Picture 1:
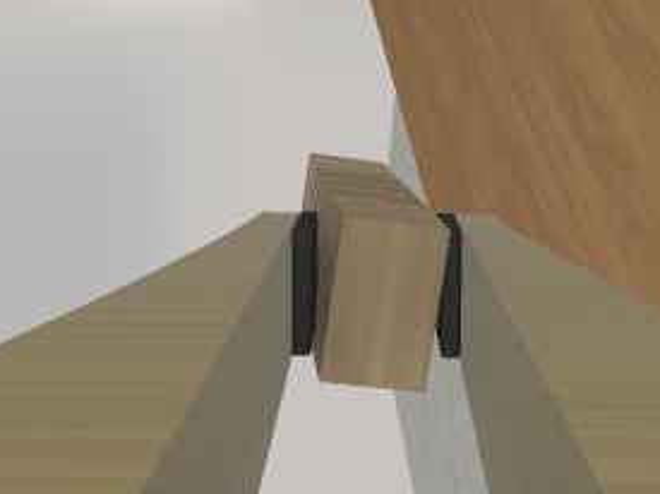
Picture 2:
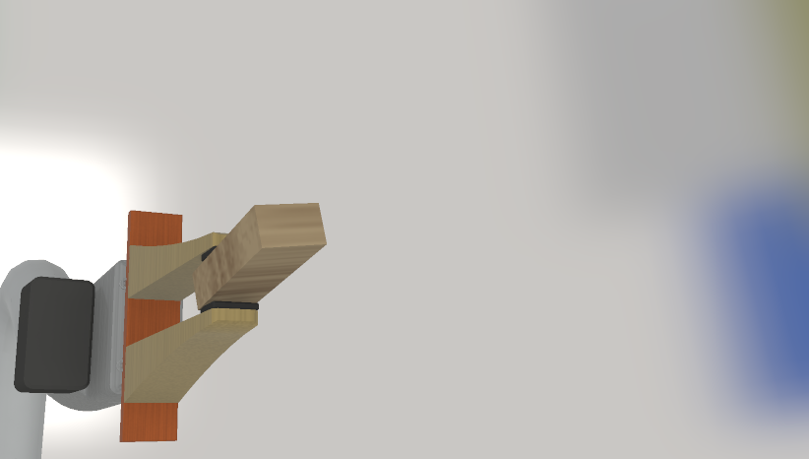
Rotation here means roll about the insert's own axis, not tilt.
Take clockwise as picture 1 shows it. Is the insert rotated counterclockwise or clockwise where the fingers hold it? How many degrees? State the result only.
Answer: 8° clockwise
